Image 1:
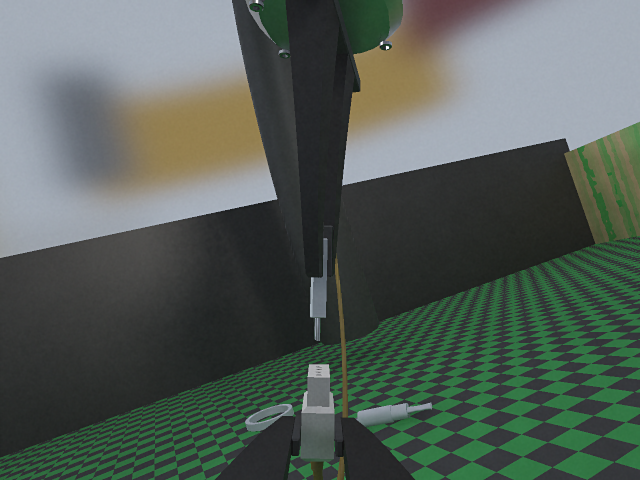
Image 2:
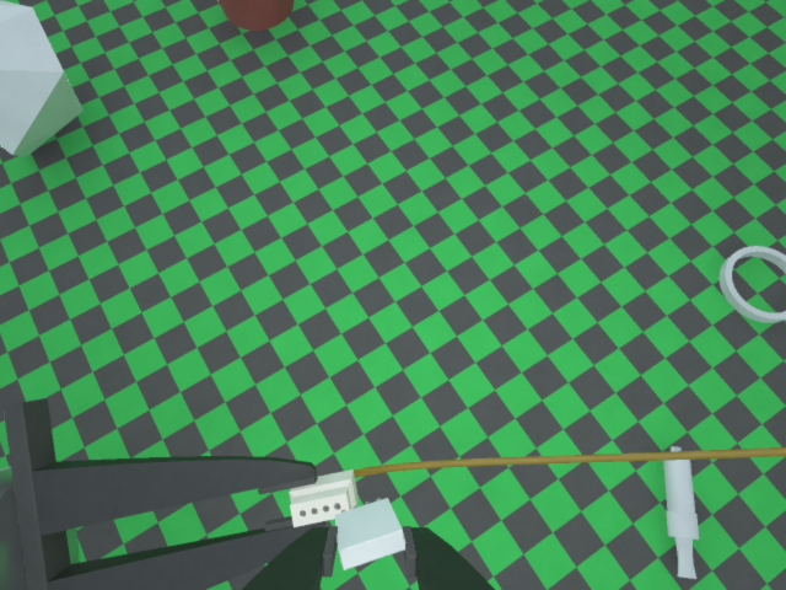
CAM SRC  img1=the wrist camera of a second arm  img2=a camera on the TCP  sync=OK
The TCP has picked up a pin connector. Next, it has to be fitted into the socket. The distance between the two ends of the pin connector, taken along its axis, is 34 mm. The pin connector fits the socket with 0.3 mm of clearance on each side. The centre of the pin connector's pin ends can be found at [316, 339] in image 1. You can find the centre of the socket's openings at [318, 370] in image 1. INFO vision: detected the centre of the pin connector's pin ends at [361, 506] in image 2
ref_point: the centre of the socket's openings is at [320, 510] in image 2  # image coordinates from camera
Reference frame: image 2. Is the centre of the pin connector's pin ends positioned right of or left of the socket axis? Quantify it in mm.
12 mm right

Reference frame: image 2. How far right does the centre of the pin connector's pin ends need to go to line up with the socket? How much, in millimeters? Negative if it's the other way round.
-12

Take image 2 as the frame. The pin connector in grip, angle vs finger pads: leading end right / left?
left

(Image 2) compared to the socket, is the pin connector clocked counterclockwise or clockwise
counterclockwise

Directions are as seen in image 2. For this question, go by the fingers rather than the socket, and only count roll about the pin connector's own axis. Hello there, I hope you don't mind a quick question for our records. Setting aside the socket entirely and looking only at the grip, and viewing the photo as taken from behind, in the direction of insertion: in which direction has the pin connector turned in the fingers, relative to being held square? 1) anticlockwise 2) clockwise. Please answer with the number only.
1

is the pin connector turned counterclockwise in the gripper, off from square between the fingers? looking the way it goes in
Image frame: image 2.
yes

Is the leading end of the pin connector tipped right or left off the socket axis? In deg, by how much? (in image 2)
6 deg left

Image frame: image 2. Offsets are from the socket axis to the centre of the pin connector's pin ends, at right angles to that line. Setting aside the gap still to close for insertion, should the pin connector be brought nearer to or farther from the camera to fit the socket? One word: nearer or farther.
farther

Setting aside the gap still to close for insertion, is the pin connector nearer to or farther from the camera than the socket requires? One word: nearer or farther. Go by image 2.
nearer

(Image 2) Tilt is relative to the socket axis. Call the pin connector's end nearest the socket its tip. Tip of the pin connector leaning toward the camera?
No
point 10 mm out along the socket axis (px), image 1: [319, 338]
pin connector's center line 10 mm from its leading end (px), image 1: [317, 310]
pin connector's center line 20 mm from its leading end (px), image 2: [367, 529]
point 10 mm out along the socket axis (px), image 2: [316, 521]
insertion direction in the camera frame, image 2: [-0.04, 0.08, 1.00]
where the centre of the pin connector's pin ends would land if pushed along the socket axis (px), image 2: [361, 498]
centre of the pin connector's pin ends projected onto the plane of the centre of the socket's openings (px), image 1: [316, 361]

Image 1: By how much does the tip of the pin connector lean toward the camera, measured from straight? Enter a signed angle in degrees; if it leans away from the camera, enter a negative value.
6°

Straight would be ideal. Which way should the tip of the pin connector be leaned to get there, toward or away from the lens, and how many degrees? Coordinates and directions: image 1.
Away from the lens, 6°
